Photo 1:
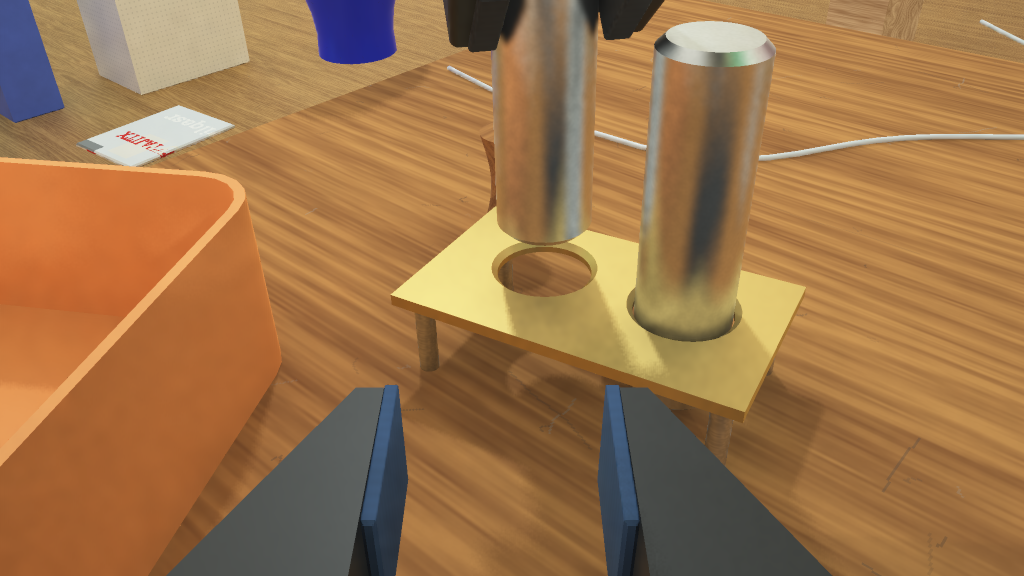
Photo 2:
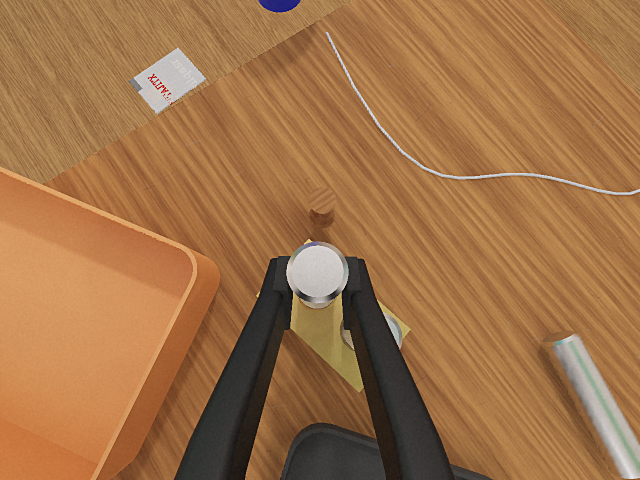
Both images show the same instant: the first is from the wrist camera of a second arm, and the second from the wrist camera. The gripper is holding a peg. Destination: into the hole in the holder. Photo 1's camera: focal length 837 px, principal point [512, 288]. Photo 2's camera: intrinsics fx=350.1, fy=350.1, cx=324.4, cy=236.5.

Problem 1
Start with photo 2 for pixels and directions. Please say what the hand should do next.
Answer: It's lined up and straight, so slide it straight in.
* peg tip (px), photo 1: [544, 226]
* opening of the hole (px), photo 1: [544, 266]
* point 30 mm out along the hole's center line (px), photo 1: [544, 157]
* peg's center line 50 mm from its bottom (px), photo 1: [544, 17]
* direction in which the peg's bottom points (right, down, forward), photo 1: [0.02, 0.83, 0.55]
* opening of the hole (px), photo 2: [317, 290]
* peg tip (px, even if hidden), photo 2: [317, 289]
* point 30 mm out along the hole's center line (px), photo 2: [317, 287]
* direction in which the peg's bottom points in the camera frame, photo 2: [-0.02, 0.22, 0.97]
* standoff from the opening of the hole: 11.7 mm
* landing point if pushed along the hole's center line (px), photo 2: [317, 290]
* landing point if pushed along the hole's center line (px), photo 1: [544, 266]
